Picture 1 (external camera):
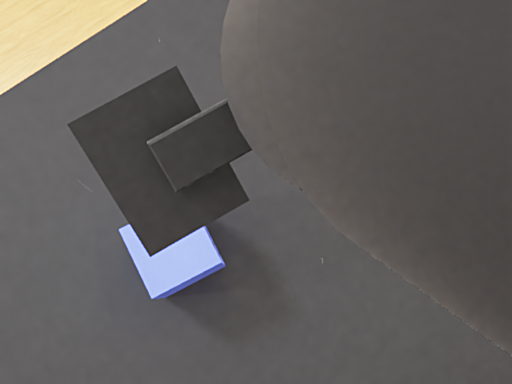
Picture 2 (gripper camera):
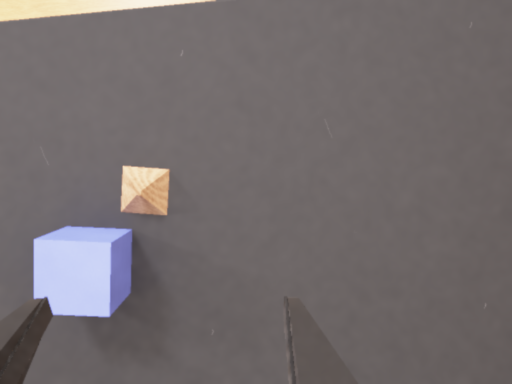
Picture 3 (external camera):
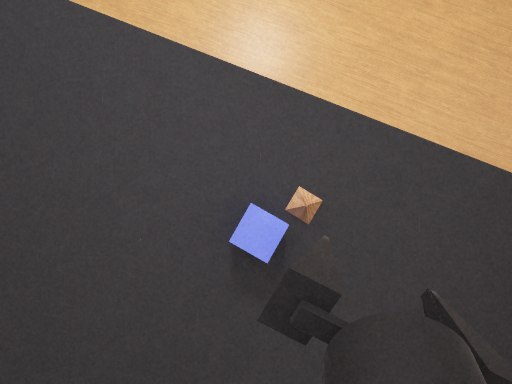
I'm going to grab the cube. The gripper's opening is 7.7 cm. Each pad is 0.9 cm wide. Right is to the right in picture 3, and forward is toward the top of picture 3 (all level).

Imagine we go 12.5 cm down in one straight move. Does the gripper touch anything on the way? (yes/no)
no
